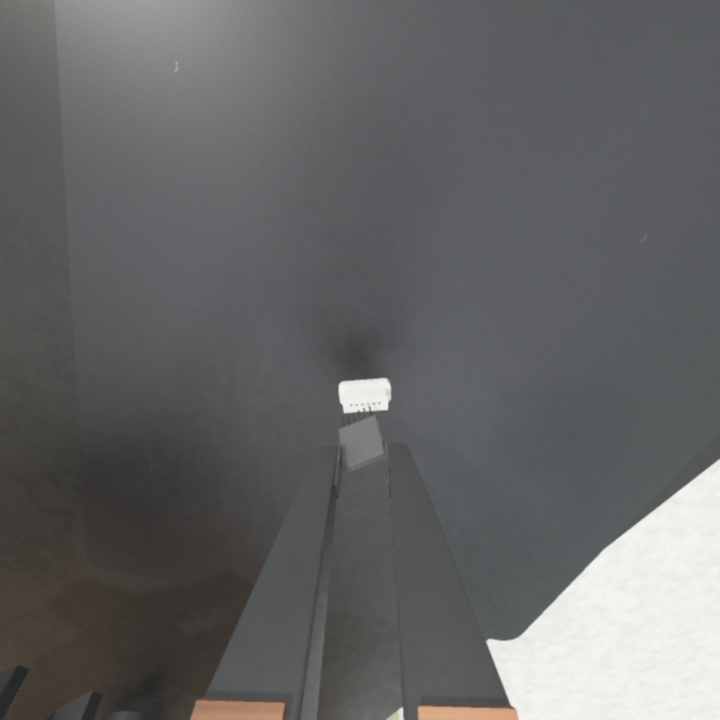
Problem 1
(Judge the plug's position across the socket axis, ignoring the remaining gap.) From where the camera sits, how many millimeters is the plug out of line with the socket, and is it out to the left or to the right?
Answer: 4 mm, to the left
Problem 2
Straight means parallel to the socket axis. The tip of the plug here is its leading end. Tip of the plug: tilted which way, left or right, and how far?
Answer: 7.1° to the left
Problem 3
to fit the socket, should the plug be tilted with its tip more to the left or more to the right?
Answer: right
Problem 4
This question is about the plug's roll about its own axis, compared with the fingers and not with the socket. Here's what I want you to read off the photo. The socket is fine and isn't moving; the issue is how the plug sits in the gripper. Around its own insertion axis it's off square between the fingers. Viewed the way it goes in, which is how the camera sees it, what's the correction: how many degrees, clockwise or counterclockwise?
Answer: 17.0 degrees clockwise
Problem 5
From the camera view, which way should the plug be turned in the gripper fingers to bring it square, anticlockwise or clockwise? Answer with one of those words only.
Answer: clockwise
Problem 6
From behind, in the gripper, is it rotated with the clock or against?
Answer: against
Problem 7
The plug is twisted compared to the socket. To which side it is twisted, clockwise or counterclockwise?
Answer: Counterclockwise
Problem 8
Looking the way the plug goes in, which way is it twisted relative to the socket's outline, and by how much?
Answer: Counterclockwise, 17.7°
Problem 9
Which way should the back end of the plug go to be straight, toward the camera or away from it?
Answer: Toward the camera, by 8.5°.
